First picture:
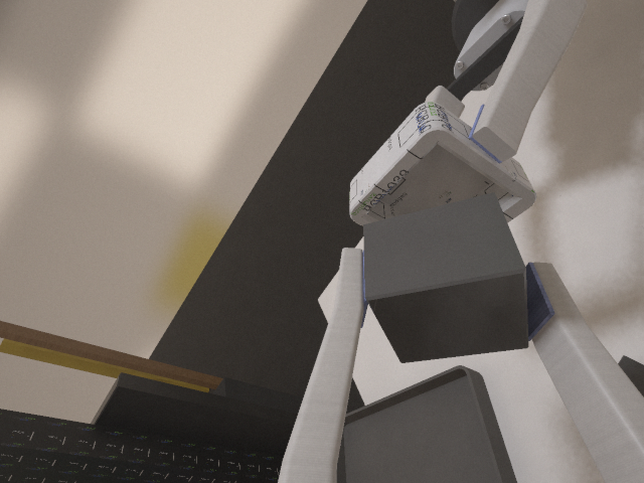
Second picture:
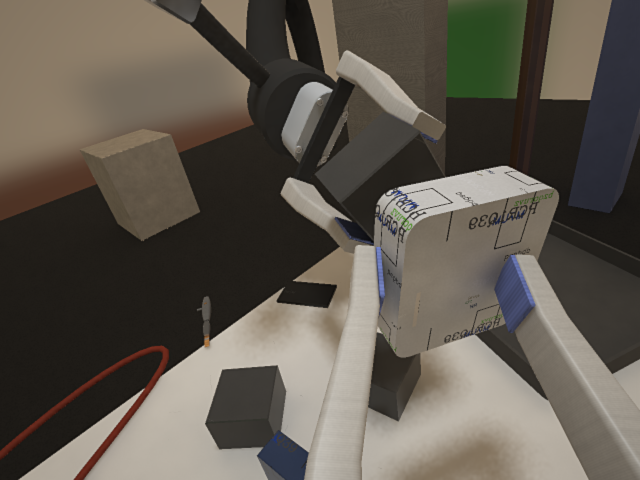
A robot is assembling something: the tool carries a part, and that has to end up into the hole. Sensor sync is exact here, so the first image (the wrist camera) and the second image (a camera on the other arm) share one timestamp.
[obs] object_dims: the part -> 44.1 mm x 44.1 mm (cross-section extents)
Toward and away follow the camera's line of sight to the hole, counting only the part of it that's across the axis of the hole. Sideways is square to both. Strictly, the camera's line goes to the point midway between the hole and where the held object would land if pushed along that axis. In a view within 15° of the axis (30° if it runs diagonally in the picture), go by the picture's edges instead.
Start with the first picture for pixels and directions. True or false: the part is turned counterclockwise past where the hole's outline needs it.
False
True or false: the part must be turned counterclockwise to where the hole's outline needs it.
True
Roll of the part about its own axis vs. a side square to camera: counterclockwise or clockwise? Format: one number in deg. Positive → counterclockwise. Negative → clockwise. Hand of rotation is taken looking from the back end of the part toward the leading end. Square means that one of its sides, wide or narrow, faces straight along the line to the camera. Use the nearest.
2
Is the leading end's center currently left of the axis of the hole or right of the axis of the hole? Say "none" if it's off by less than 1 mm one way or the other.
left
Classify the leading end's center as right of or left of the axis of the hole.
left
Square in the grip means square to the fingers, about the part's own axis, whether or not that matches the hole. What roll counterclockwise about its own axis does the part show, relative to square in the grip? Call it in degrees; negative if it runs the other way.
25
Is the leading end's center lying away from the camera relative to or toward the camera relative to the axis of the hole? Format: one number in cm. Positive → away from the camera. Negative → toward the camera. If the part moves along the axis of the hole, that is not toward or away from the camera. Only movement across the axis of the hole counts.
-0.62
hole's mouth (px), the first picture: [438, 208]
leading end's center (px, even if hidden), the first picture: [436, 249]
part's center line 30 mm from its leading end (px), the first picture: [450, 317]
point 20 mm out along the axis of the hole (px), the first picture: [445, 241]
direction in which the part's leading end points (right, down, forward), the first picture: [0.06, -0.72, 0.69]
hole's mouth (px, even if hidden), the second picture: [438, 247]
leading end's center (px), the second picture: [402, 200]
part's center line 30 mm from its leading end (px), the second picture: [373, 175]
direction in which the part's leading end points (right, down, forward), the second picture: [0.33, 0.52, -0.79]
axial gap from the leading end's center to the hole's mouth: 2.89 cm
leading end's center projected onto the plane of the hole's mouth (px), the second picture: [440, 231]
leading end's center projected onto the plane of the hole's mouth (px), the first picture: [426, 200]
